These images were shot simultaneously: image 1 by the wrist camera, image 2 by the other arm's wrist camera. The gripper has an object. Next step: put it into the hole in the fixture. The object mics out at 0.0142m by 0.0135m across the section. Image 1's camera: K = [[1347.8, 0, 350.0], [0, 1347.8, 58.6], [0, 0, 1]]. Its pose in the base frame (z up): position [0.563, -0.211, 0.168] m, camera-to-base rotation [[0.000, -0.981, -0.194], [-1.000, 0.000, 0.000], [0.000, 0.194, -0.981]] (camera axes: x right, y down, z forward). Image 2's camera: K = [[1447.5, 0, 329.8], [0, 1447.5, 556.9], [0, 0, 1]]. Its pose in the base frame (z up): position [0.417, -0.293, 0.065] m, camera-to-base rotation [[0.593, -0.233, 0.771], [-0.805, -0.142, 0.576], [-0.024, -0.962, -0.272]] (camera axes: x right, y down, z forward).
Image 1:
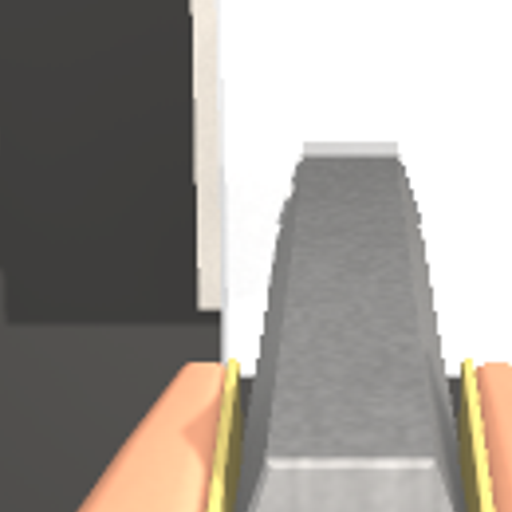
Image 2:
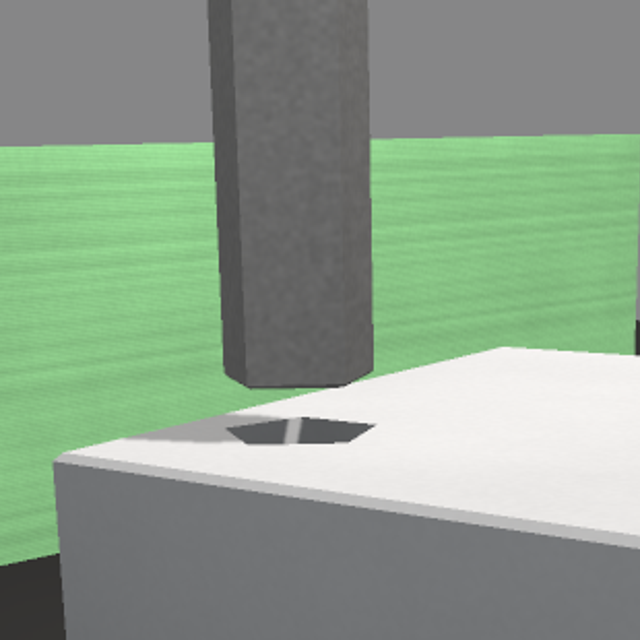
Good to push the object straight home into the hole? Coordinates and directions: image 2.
Yes. It's lined up and straight, so slide it straight in.
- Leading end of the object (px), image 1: [350, 215]
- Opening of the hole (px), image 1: [350, 200]
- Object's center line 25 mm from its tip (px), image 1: [350, 314]
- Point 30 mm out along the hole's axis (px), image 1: [350, 314]
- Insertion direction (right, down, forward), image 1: [0.00, -0.19, 0.98]
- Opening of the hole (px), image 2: [299, 431]
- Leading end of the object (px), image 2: [298, 378]
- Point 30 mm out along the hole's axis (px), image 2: [289, 96]
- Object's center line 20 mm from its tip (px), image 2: [291, 155]
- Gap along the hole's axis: 4.9 mm
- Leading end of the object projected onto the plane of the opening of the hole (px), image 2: [299, 431]
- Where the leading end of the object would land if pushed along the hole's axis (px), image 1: [350, 200]
